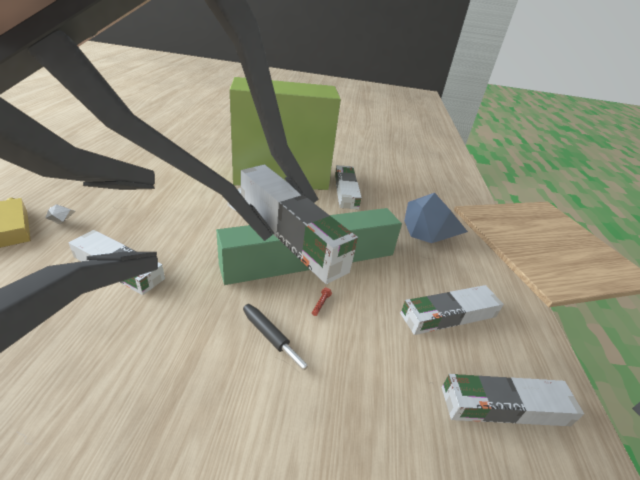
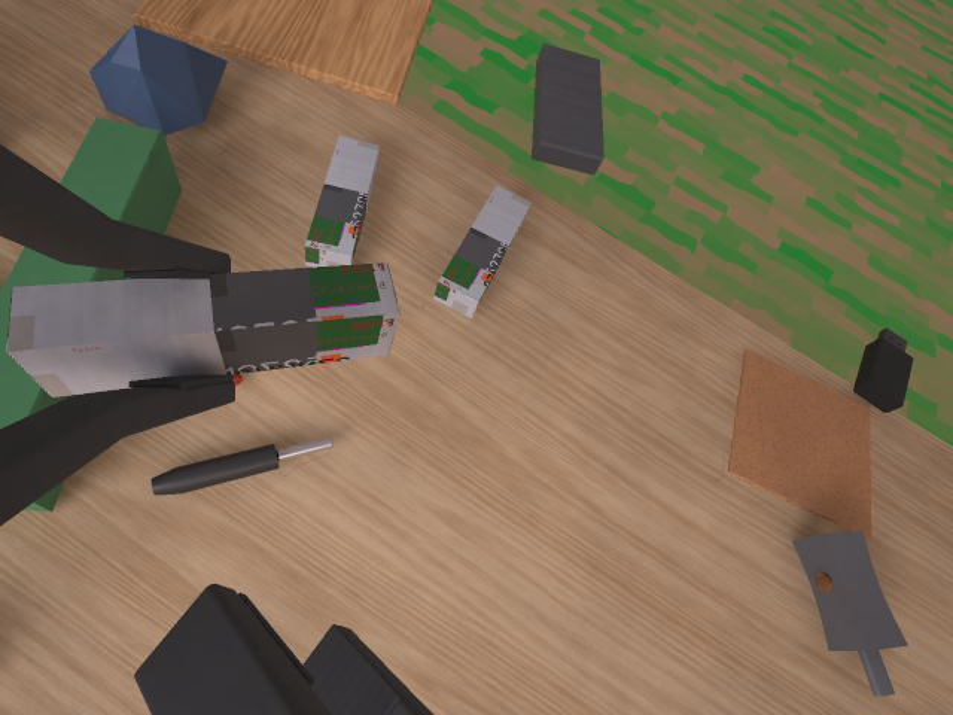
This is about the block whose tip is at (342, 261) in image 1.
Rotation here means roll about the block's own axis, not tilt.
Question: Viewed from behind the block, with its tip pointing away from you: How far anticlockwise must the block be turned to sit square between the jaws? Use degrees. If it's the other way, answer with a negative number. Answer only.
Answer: -30.7

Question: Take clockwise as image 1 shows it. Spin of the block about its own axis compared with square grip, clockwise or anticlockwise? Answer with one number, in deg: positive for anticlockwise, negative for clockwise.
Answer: -30.7

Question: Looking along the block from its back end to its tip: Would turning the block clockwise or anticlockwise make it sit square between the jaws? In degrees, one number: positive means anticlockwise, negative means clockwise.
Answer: -30.7

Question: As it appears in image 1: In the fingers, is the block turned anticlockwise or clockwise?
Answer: clockwise
